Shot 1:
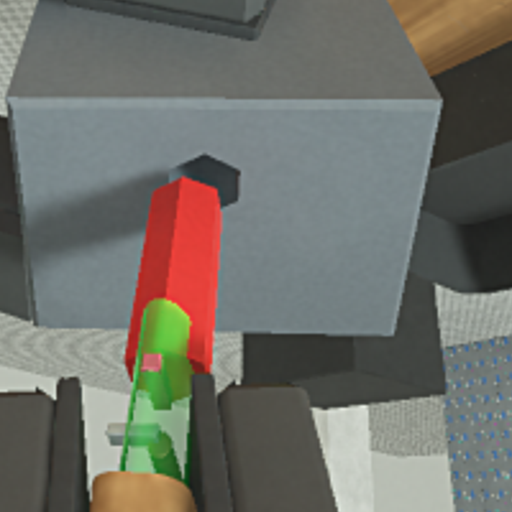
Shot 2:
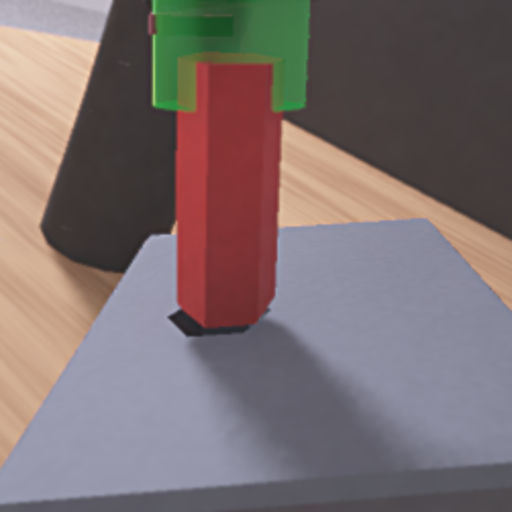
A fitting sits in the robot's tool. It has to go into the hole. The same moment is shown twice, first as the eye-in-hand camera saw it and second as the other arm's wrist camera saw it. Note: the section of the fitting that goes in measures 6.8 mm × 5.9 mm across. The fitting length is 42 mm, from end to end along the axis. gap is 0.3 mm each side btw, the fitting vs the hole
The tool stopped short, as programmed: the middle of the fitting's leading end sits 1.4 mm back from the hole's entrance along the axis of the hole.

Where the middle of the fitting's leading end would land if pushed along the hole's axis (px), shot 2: (228, 322)

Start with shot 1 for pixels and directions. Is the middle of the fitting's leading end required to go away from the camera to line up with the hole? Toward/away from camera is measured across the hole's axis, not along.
No

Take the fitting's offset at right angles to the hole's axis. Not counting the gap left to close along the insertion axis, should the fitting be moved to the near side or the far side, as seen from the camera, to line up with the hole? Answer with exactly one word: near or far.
near
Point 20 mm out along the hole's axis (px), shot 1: (215, 378)
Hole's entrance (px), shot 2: (219, 313)

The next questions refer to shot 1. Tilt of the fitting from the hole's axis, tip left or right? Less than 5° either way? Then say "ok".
Right

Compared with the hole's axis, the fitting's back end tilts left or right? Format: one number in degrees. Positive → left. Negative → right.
+7
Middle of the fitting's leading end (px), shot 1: (187, 201)
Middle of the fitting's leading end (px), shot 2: (226, 303)
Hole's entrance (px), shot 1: (204, 185)

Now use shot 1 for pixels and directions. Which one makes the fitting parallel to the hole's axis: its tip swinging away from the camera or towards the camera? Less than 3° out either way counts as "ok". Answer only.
Away

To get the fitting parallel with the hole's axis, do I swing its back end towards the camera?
Yes

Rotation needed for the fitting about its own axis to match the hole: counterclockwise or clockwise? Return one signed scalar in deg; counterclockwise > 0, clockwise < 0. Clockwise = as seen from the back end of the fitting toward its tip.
-9
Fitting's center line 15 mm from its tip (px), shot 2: (231, 89)
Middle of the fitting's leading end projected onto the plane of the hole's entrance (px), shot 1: (187, 191)

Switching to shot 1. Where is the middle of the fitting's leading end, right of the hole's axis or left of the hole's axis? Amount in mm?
Left, 1.6 mm
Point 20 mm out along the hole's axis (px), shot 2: (199, 32)
